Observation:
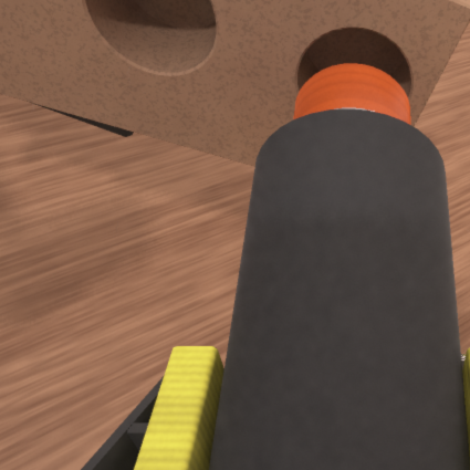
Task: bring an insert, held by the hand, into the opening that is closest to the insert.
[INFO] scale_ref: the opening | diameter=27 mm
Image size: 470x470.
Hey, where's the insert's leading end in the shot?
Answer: [352, 109]
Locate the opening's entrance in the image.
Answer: [354, 85]
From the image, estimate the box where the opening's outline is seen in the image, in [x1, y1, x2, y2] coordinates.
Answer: [297, 29, 411, 133]
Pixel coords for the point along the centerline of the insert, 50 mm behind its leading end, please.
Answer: [346, 307]
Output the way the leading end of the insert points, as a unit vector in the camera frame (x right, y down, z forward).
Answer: [0.01, -0.86, 0.50]
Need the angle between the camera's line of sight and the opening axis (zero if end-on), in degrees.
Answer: 32°
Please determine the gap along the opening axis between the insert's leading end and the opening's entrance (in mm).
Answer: 10.1 mm
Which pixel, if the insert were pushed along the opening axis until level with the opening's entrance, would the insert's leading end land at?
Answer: [354, 84]
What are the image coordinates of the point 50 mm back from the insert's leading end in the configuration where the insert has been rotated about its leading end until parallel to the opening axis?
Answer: [343, 286]
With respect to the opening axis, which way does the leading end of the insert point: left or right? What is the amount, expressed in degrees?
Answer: left, 1°
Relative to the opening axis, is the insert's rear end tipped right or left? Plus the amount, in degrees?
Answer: right, 1°
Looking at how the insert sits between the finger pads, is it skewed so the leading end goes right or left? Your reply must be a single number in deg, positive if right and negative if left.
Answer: 0
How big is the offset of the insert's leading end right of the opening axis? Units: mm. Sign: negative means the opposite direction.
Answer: 0.0
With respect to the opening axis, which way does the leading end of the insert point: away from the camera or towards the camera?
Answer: towards
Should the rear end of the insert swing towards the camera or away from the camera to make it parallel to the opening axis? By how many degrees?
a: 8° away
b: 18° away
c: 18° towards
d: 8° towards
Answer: d
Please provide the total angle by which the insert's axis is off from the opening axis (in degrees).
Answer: 8°
